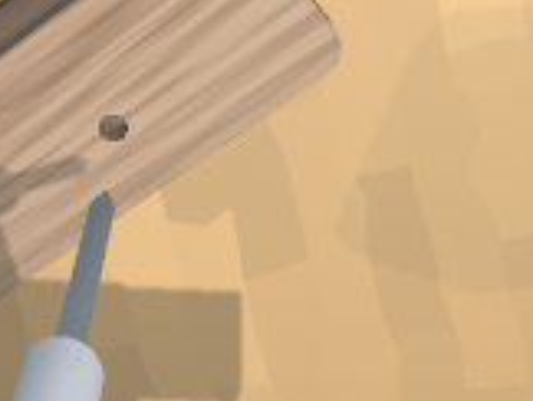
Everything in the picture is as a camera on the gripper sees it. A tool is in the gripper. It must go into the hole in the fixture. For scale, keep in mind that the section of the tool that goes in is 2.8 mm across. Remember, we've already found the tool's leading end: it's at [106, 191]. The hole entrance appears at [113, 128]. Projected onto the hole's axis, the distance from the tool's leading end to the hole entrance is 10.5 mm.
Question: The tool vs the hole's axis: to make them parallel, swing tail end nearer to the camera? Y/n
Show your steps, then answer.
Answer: If it were straight, the tool would be seen about 28° from end-on
It's seen about 26° from end-on
Its tail end leans 28 - 26 = 2° nearer to the camera, so its tip points further from the camera
=> no
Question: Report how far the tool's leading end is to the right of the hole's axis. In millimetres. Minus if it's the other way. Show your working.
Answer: Tip at [106, 191], hole at [113, 128]
Gap along the axis ≈ 10.5 mm
Pushed straight in, it lands at [106, 150]
Its miss has a component of 6.2 px to the left
Scale that way ≈ 8.14 px/mm
Offset = 6.2 / 8.14 = 0.8 mm
=> -0.8
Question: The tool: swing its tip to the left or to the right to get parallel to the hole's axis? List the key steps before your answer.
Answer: Tip at [106, 191]
30 mm back along its center line: [70, 340]
If it were straight, that would be at [103, 356]
The difference has a component of 33.2 px to the left
At about 11.26 px/mm, that's 33.2 / 11.26 = 2.9 mm
Its tail end leans asin(2.9 / 30) = 6° that way, so its tip points to the right
=> left
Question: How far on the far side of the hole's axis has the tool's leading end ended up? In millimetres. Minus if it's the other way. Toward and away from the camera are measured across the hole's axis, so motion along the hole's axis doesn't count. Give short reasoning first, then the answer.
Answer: Tip at [106, 191], hole at [113, 128]
Gap along the axis ≈ 10.5 mm
Pushed straight in, it lands at [106, 150]
Its miss has a component of 22.4 px further from the camera
Scale that way ≈ 7.4 px/mm
Offset = 22.4 / 7.4 = 3.0 mm
=> 3.0
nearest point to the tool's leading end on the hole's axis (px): [113, 168]
